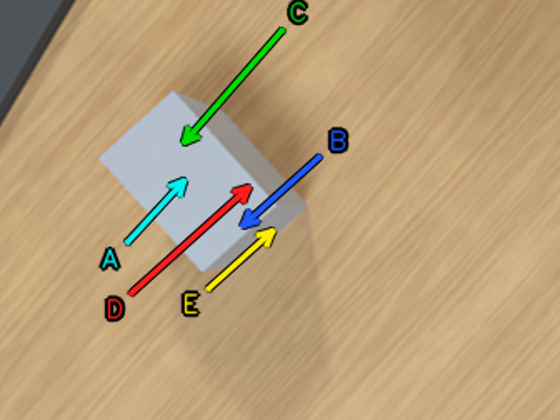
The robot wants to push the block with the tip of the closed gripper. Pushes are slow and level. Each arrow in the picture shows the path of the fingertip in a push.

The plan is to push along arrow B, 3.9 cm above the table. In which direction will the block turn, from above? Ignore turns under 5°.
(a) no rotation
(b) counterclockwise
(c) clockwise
c
